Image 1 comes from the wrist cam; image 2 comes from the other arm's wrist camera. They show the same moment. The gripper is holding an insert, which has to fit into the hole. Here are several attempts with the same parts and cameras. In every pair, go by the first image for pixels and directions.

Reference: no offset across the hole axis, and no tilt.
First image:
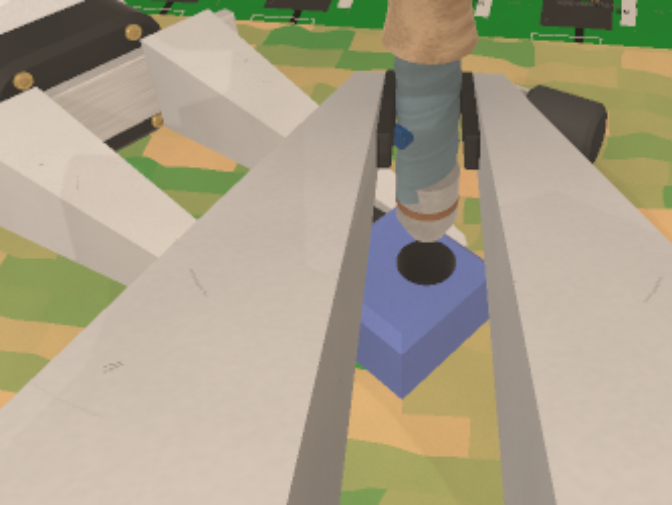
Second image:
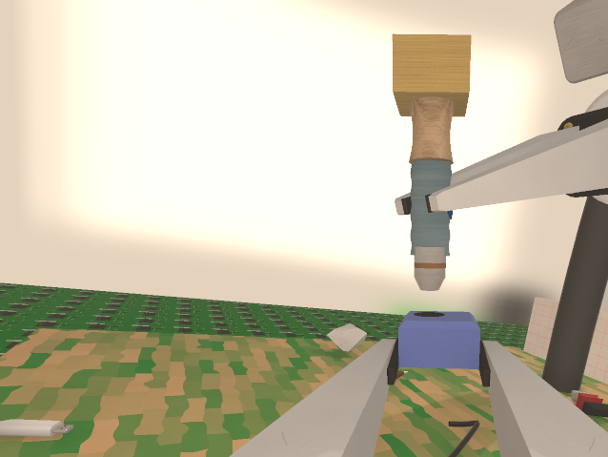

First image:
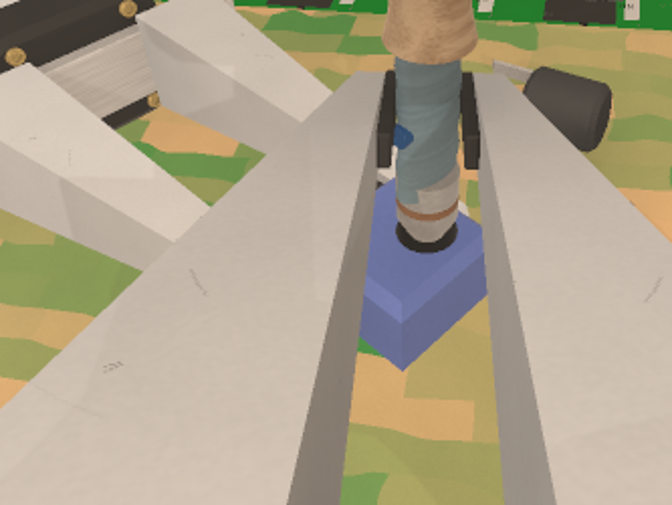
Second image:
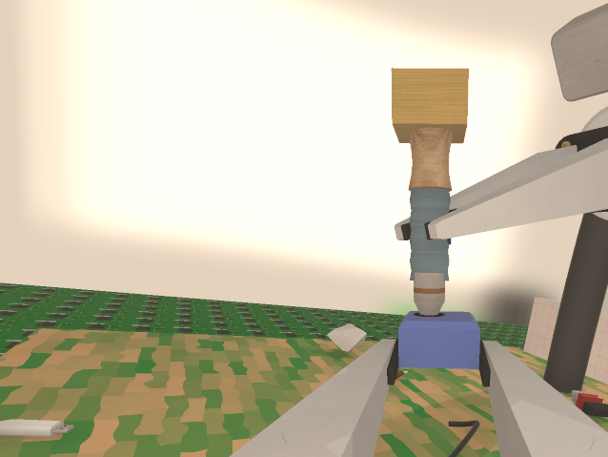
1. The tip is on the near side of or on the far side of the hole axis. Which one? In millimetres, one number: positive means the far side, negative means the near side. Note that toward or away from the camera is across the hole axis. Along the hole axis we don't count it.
0.0

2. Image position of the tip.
(426, 229)

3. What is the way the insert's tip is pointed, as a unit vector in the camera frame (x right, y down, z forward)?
[-0.01, 0.81, 0.59]

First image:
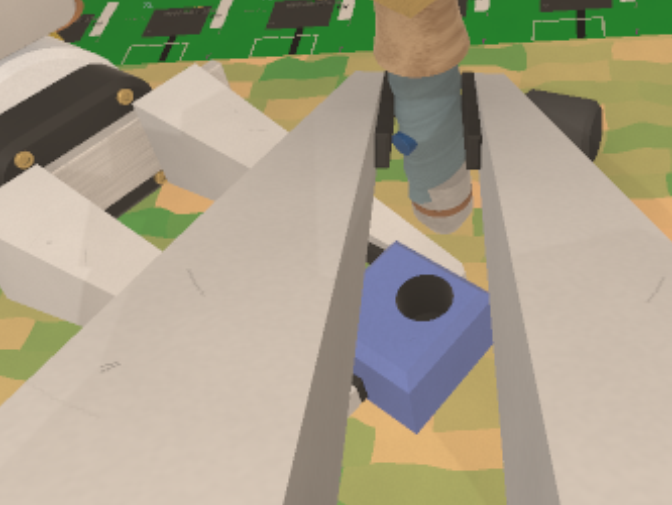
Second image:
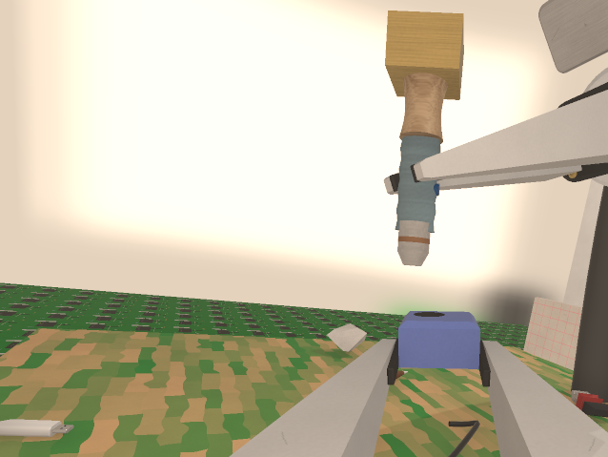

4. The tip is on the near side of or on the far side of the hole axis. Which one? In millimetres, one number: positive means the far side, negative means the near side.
3.2

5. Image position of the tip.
(445, 220)

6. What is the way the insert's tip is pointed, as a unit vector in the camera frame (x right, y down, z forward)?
[0.10, 0.74, 0.66]

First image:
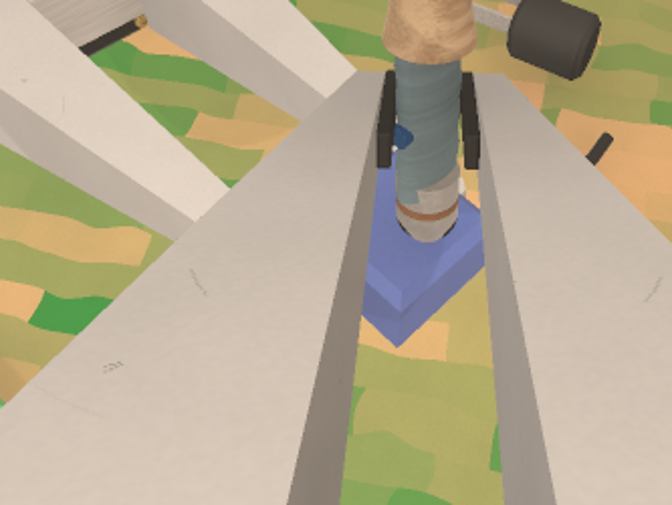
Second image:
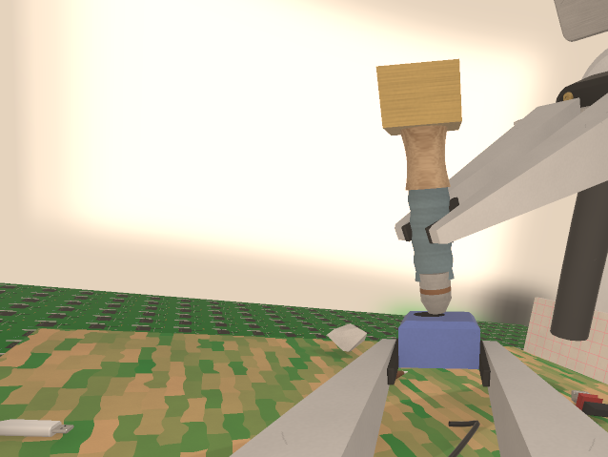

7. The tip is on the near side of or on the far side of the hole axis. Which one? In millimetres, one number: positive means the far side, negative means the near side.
-3.9

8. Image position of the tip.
(426, 229)

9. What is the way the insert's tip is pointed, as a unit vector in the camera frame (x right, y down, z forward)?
[-0.01, 0.81, 0.59]
